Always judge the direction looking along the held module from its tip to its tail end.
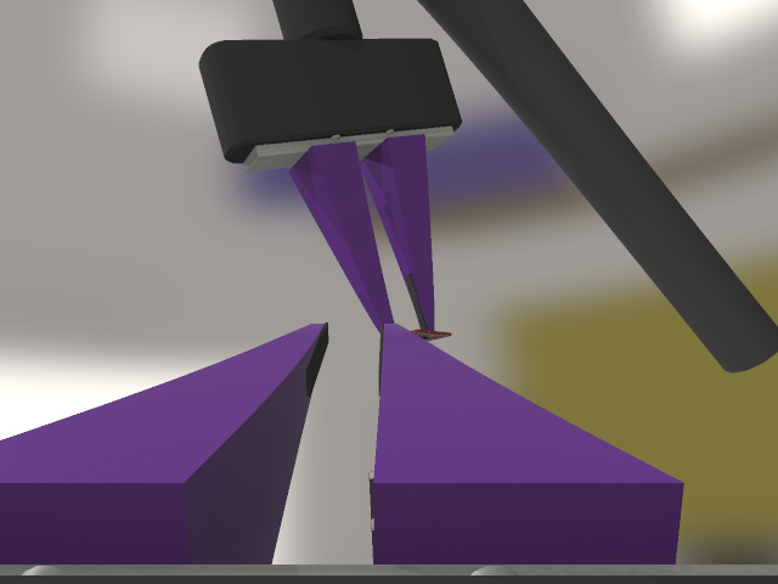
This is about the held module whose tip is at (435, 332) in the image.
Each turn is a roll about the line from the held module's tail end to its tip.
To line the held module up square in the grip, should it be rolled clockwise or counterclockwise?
counterclockwise
